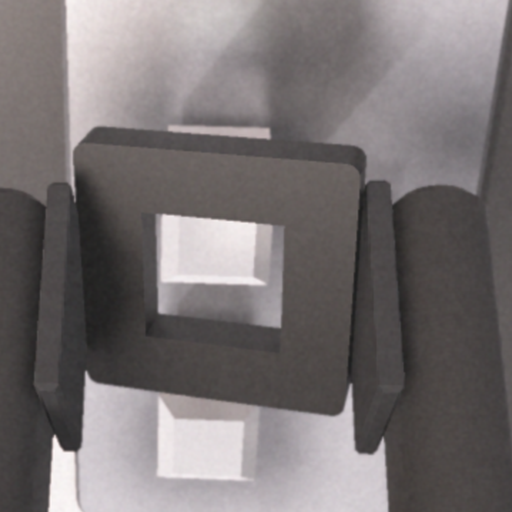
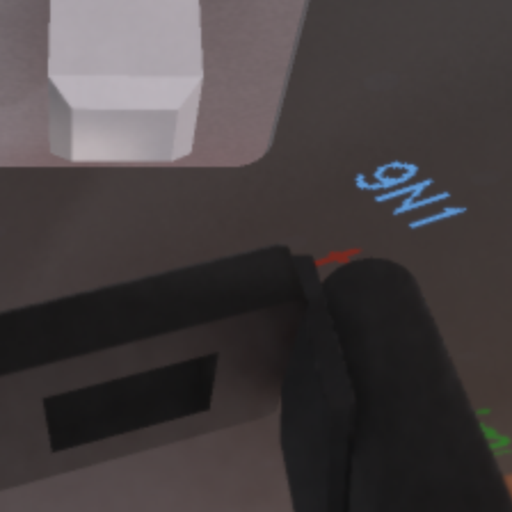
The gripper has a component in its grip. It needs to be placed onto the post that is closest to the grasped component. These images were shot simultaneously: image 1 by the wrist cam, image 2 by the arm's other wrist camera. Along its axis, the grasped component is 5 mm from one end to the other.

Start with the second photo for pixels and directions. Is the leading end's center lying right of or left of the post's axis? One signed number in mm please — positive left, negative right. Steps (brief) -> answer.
Leading end at [117, 348], post at [123, 136]
Gap along the axis ≈ 15.6 mm
Pushed straight on, it lands at [116, 171]
Its miss has a component of 7.1 px left
Scale that way ≈ 12.08 px/mm
Offset = 7.1 / 12.08 = 0.6 mm
So: 0.6
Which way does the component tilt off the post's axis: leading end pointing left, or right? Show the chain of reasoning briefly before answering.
Leading end at [117, 348]
10 mm back along its center line: [149, 475]
If it were straight, that would be at [118, 480]
The difference has a component of 31.5 px right
At about 13.7 px/mm, that's 31.5 / 13.7 = 2.3 mm
Its rear end leans asin(2.3 / 10) = 13° that way, so its leading end points left
So: Left
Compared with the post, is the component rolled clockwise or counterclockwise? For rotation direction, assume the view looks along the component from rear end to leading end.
Counterclockwise
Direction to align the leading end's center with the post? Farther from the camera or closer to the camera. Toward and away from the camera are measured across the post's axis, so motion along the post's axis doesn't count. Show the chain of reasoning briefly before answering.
The second photo: leading end at [117, 348], post at [123, 136]
The first photo: leading end at [223, 261], post at [216, 242]
Let g be the gap along the axis, d the offset away from the second photo's camera, and s the offset to the right in the second photo
s ≈ -0.6 mm
In the second photo it looks 16.4 mm out along the axis: 0.86 g + 0.51 d = 16.4
In the first photo it looks 1.8 mm out along the axis: 0.45 g - 0.89 d = 1.8
Solving: g = 15.6 mm, d = 5.9 mm
So: Closer
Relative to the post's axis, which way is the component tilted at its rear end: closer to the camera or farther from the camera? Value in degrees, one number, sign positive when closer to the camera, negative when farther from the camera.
0
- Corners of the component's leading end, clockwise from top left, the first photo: [88, 123], [368, 145], [350, 391], [101, 358]
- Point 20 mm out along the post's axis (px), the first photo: [216, 337]
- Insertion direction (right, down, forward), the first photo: [0.06, -0.50, 0.86]
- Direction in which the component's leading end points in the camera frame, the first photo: [0.29, -0.48, 0.83]
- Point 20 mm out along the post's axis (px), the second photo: [125, 376]
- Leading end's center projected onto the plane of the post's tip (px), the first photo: [222, 193]
